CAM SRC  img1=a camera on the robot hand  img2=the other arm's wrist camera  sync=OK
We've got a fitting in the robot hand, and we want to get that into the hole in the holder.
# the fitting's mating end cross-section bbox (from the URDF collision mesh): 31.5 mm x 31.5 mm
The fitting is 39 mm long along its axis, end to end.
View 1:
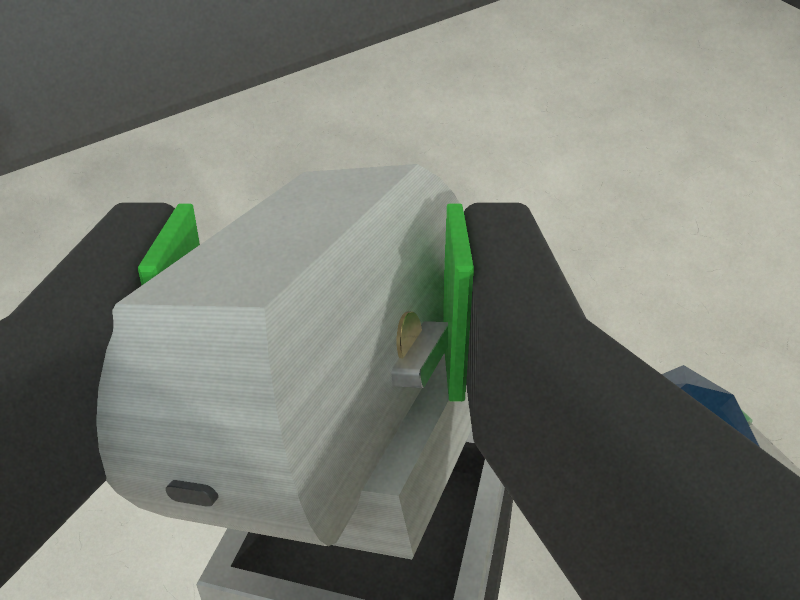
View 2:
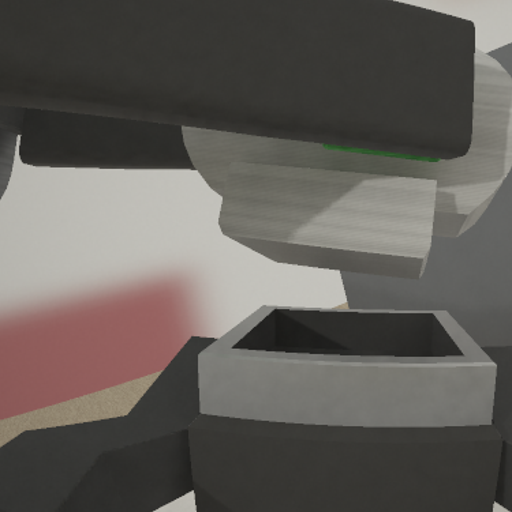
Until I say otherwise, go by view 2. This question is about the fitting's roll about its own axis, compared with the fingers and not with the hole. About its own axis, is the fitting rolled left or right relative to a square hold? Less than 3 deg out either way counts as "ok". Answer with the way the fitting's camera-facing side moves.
Left
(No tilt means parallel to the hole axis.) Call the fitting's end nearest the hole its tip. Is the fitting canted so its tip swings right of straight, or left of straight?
Left
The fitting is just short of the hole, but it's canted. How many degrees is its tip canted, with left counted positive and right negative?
+6.5°
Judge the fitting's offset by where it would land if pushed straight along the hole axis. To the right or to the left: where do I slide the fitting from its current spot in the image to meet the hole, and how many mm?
To the right, 3.1 mm
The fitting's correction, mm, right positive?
3.1 mm
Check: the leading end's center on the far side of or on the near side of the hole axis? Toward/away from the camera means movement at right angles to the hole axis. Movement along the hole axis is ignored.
Far side
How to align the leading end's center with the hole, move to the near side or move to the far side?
Near side
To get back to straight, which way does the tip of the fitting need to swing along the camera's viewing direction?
Away from the camera
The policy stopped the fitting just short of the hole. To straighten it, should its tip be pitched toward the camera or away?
Its tip should be pitched away from the camera.
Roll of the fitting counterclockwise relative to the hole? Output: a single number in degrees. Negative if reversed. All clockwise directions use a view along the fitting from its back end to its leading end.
-5.8
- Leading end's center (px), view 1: (355, 465)
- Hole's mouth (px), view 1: (369, 501)
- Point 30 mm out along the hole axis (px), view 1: (360, 360)
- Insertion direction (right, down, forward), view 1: [0.02, 0.81, 0.58]
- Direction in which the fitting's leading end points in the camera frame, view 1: [0.18, 0.88, 0.44]
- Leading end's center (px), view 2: (334, 261)
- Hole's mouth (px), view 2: (350, 329)
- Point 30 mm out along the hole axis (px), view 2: (355, 157)
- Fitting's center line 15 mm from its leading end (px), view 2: (346, 179)
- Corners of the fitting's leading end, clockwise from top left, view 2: (222, 234), (423, 258), (418, 279), (276, 262)
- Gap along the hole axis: 11.9 mm
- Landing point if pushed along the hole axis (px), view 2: (333, 327)
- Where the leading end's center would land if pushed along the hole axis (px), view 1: (359, 515)
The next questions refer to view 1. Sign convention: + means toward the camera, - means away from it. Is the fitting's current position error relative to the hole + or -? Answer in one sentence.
The error is +.
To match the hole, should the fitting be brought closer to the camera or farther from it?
Farther
